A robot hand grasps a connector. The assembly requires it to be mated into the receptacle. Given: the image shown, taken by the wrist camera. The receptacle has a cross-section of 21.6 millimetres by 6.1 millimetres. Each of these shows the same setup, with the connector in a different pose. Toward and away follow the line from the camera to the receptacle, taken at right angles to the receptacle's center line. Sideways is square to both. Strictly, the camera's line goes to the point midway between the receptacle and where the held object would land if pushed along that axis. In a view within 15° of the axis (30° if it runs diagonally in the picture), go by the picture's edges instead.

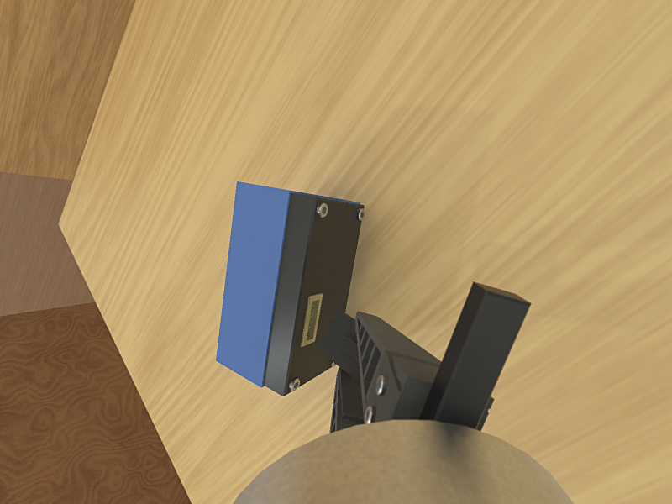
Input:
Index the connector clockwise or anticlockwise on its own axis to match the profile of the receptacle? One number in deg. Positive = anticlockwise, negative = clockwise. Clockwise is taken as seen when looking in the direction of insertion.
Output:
18

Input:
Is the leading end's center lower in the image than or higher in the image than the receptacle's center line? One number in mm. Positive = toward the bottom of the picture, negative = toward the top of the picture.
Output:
1

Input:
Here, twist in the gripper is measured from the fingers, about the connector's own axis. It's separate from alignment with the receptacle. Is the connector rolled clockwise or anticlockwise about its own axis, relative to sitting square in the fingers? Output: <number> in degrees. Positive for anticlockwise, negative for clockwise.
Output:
-15

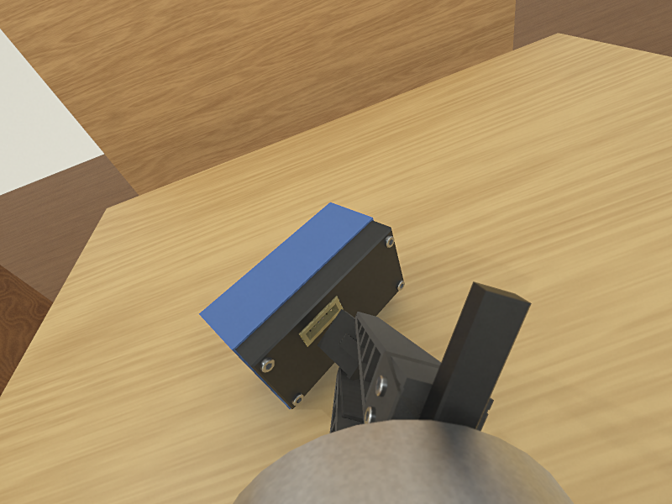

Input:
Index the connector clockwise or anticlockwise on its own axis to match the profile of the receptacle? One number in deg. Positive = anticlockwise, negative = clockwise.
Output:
-22

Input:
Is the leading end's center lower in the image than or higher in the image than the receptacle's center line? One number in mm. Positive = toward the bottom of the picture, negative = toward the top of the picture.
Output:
0

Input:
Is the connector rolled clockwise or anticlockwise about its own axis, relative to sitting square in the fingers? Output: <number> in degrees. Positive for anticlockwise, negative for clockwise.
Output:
-23

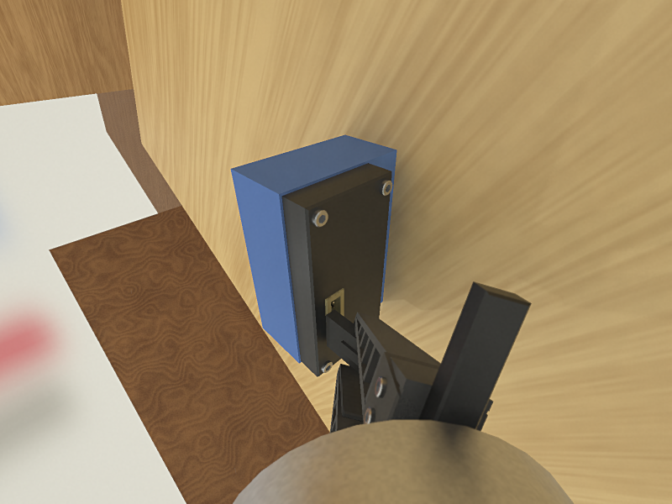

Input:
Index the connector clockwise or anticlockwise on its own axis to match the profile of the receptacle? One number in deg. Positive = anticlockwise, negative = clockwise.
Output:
1

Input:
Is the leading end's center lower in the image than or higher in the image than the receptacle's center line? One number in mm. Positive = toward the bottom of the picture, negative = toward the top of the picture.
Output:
6

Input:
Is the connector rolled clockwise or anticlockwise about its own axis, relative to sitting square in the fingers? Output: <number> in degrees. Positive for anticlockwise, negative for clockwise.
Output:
27
